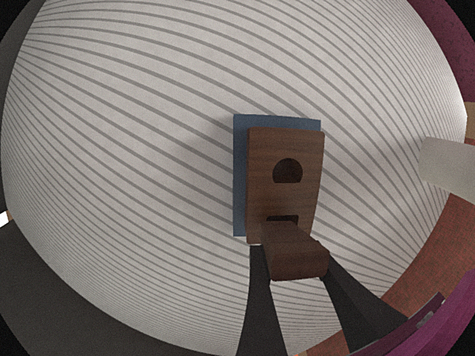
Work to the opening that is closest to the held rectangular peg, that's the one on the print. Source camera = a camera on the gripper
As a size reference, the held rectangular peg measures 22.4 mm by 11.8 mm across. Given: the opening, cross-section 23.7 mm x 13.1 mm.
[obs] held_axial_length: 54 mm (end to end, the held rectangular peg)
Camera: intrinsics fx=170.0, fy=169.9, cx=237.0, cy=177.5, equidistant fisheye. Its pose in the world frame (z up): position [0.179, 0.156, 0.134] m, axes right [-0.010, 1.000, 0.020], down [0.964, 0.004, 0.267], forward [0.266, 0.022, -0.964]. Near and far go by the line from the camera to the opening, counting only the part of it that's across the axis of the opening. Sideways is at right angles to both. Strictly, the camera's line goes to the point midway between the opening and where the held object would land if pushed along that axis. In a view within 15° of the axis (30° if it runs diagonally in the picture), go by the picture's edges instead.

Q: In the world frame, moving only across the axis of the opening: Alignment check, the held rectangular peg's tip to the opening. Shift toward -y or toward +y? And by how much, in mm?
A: 6.2 mm +y

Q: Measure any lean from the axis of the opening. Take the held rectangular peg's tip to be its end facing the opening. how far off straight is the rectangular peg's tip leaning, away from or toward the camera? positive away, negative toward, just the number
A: +17°

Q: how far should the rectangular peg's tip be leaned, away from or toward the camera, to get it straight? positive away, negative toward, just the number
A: -17°

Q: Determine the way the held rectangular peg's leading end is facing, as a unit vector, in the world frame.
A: [0.30, 0.06, -0.95]

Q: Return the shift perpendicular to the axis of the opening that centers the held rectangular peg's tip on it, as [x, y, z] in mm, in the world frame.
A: [-0.3, 6.2, 0.0]

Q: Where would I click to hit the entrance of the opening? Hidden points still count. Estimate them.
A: [282, 223]

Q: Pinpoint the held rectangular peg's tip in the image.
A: [276, 229]

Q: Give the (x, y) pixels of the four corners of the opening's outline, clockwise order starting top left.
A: [266, 215], [299, 214], [296, 230], [265, 231]

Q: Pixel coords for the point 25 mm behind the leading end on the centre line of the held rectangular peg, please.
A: [284, 242]

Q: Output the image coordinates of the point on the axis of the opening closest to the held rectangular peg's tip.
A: [285, 228]

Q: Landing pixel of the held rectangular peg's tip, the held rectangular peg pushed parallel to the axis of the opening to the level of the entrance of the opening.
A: [273, 224]
